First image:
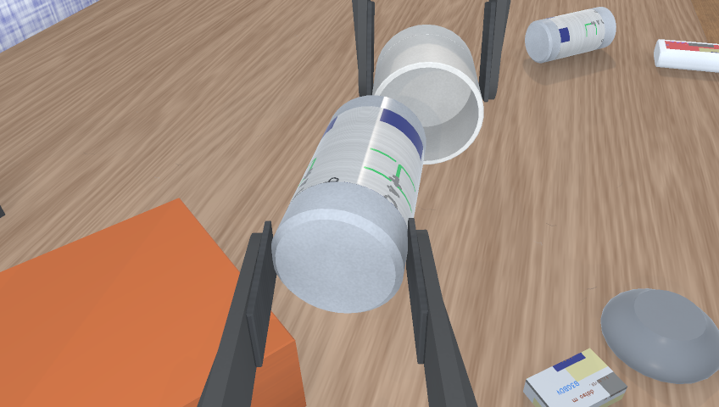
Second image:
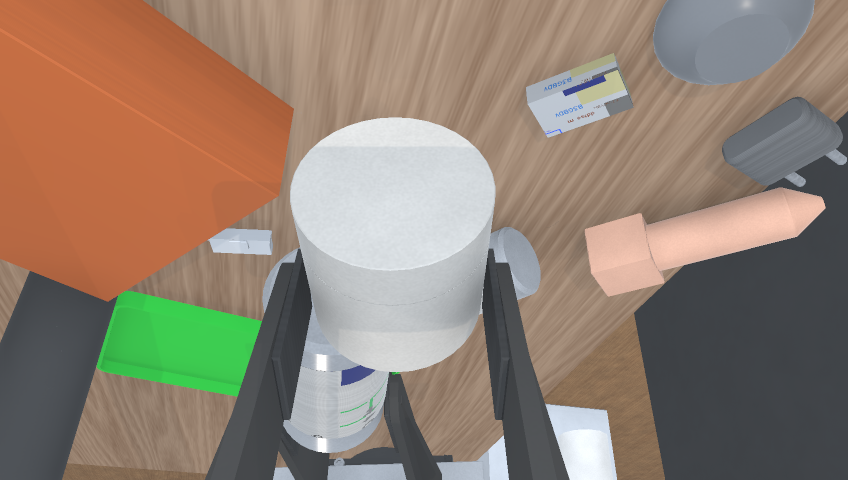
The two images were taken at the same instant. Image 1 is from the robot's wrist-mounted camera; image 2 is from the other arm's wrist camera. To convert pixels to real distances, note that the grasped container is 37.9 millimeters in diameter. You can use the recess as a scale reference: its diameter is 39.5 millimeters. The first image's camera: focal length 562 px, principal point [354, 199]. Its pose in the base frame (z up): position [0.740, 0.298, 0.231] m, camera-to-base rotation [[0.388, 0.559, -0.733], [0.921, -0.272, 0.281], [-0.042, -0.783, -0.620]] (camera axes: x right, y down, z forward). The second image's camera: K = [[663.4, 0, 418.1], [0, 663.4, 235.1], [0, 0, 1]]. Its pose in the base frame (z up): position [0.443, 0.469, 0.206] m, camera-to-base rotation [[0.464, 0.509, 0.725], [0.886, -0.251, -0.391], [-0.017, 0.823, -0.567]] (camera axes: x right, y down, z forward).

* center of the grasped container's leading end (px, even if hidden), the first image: [376, 139]
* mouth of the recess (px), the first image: [426, 116]
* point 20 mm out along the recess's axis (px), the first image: [427, 142]
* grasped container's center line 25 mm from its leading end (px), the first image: [365, 173]
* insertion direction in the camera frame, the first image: [0.08, -0.57, 0.82]
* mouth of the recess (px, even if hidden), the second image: [397, 297]
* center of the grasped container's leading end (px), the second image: [332, 290]
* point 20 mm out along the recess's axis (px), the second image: [399, 335]
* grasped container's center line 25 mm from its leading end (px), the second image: [331, 335]
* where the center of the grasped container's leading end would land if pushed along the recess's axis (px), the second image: [329, 276]
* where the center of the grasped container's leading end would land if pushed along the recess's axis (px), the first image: [377, 130]
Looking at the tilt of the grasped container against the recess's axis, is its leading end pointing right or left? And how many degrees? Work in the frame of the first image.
5.9 degrees right
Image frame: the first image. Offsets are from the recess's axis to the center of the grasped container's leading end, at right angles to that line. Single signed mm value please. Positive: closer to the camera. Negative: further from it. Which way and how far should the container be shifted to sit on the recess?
6.7
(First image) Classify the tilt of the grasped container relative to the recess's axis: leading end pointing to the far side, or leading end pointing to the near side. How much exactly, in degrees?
0.0 degrees
